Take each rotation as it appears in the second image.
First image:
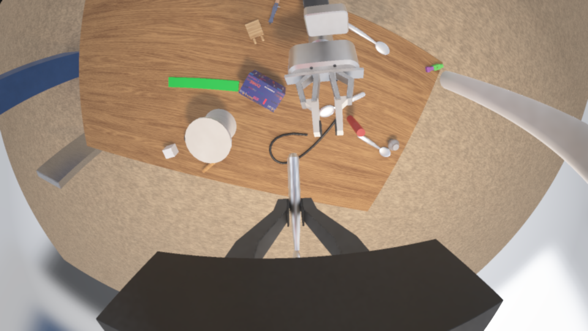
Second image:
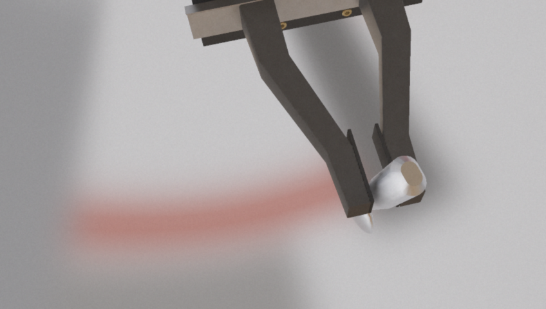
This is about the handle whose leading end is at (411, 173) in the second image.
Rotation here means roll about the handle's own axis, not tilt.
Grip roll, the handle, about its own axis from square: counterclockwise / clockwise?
Counterclockwise
